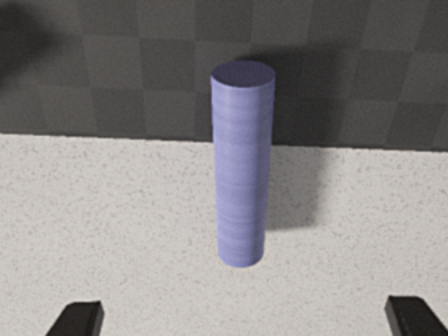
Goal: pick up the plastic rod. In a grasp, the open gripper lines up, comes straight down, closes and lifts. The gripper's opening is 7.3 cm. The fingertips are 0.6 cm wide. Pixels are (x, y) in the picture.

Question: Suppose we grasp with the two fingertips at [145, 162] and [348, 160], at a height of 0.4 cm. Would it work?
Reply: Yes
